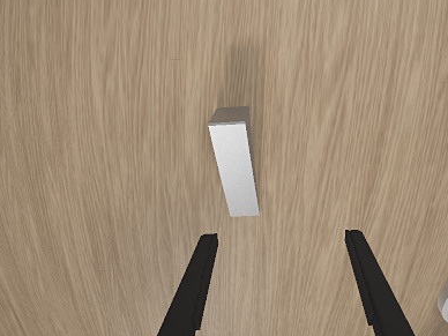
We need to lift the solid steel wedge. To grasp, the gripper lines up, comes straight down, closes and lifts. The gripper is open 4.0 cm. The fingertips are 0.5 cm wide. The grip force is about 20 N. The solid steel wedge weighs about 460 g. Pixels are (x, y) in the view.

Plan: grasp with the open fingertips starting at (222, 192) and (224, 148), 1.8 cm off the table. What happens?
A finger hits the solid steel wedge on the way in.
